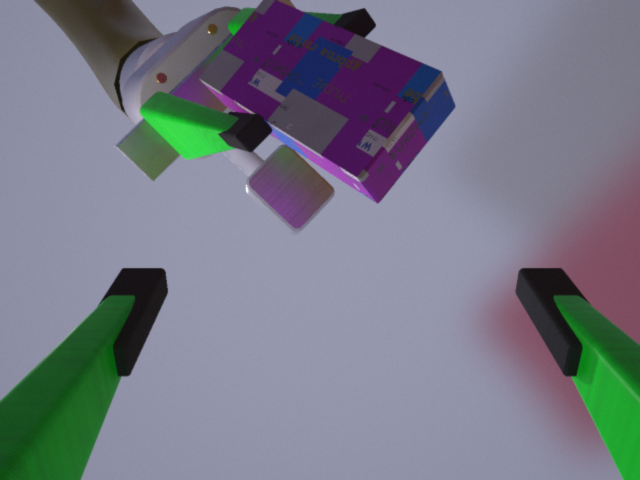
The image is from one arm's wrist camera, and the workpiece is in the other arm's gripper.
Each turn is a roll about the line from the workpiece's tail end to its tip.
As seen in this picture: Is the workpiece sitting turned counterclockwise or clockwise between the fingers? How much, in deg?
7° counterclockwise
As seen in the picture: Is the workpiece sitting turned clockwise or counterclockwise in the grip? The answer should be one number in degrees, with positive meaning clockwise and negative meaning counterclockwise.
-7
